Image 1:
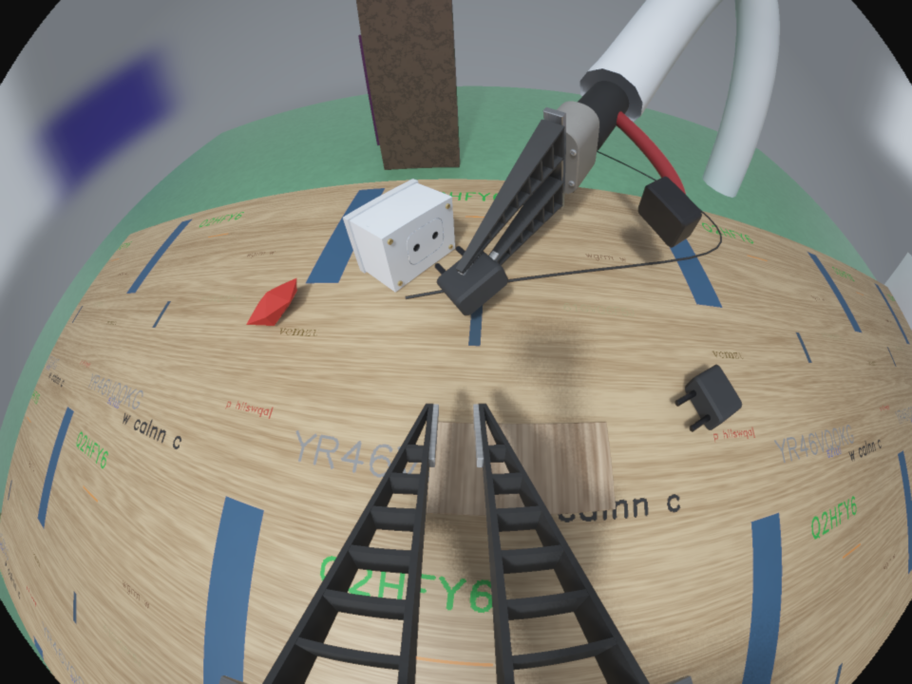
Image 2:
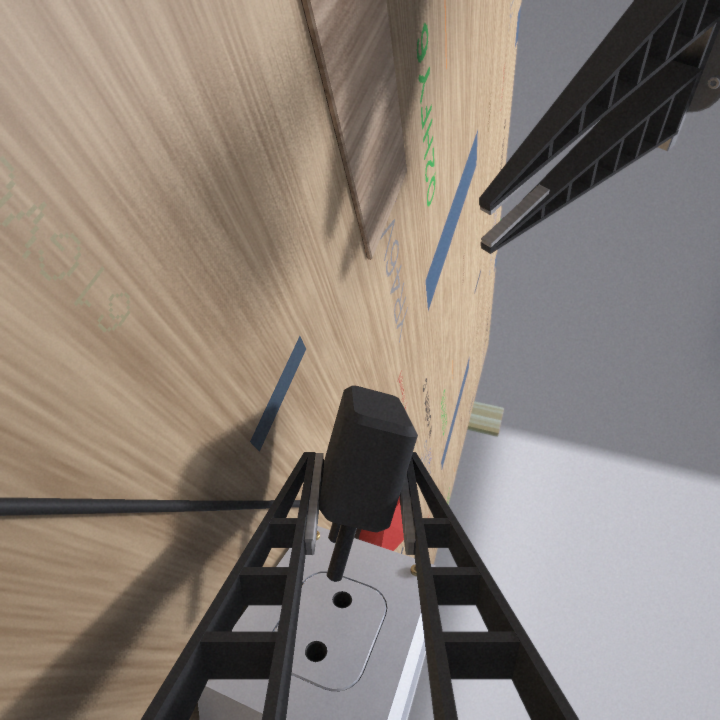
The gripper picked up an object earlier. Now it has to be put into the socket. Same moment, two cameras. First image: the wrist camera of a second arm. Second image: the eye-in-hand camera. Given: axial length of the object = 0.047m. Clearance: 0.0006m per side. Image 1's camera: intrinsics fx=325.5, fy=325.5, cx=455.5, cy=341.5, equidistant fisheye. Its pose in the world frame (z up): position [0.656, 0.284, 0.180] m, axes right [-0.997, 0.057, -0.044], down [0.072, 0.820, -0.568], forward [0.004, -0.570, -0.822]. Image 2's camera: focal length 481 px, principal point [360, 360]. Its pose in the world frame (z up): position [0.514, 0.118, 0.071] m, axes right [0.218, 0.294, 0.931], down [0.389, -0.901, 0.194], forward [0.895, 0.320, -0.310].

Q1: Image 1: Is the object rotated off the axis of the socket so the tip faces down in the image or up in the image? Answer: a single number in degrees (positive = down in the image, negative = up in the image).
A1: -9

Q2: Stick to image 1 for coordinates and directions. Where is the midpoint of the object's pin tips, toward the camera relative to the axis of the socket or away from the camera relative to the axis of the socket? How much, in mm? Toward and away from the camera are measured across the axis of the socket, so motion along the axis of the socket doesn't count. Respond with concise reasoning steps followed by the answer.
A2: Image 1: tip at [447, 256], socket at [426, 241]
Image 2: tip at [334, 557], socket at [329, 623]
Let g be the gap along the axis, d the offset away from image 1's camera, and s the offset downward in image 1
s ≈ 2.3 mm
In image 1 it looks 18.2 mm out along the axis: 0.78 g + 0.62 d = 18.2
In image 2 it looks 0.3 mm across the axis (right is positive): -0.95 d - 0.3 s = 0.3
Solving: g = 24.2 mm, d = -1.0 mm
Answer: Toward, 1.0 mm

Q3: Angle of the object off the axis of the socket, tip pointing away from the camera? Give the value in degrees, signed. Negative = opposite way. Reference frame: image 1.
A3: 16

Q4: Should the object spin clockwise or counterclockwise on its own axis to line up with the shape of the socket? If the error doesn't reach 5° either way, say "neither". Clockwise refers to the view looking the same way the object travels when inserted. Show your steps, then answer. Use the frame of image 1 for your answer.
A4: Across its tip, its midline runs from [434, 267] to [460, 246]
Matched to the socket, that would run from [432, 262] to [461, 250]
So it's rolled about 21° counterclockwise
Answer: Clockwise
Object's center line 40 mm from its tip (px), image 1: [478, 286]
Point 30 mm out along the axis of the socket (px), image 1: [456, 257]
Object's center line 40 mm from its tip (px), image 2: [371, 428]
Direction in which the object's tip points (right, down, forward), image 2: [-0.27, 0.95, 0.15]
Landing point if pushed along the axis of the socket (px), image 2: [331, 616]
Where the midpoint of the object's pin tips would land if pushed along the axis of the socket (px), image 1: [423, 243]
